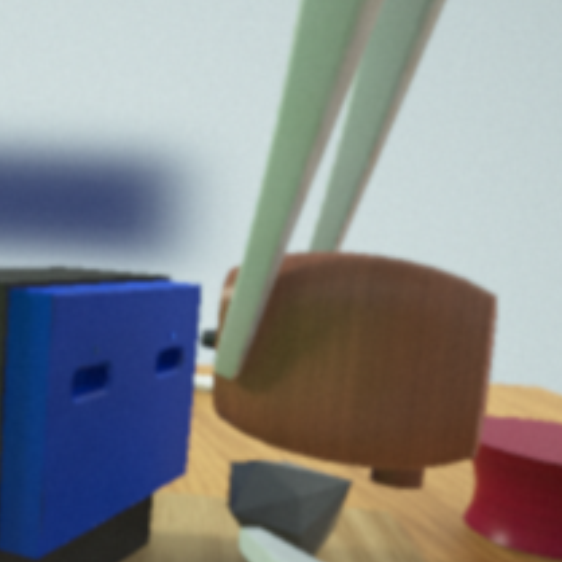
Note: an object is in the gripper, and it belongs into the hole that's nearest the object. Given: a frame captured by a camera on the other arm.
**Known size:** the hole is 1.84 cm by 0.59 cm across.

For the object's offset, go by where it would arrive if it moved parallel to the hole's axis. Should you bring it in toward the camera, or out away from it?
Out away from it
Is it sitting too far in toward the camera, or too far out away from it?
Too far in toward the camera
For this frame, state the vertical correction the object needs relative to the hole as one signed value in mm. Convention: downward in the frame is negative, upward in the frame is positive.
-12.3 mm
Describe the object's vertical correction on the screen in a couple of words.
Move it down
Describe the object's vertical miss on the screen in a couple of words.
Too far up
